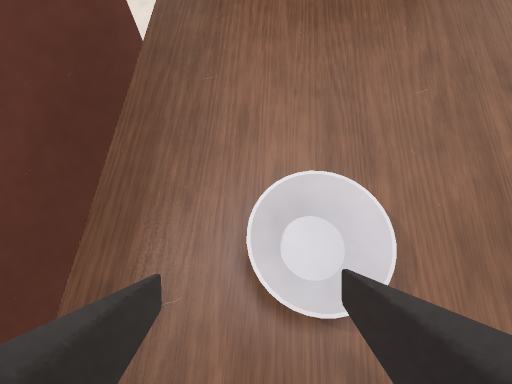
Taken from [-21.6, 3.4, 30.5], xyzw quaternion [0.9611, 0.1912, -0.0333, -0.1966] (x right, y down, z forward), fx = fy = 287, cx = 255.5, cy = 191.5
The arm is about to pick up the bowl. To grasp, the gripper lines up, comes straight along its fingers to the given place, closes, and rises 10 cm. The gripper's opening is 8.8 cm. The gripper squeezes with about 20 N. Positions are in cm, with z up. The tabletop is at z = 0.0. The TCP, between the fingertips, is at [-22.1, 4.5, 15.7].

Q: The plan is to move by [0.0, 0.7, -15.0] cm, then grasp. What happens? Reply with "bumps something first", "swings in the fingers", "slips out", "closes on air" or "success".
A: bumps something first

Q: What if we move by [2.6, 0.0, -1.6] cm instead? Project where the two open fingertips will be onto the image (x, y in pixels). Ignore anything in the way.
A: [213, 312] and [379, 308]

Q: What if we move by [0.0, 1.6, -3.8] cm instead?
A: [191, 271] and [331, 267]

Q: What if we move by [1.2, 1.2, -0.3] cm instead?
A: [196, 277] and [369, 273]

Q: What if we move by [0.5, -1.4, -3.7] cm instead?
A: [175, 323] and [325, 318]

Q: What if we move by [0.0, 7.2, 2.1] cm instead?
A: [220, 150] and [390, 147]

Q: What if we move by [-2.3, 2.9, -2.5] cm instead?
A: [163, 232] and [306, 229]
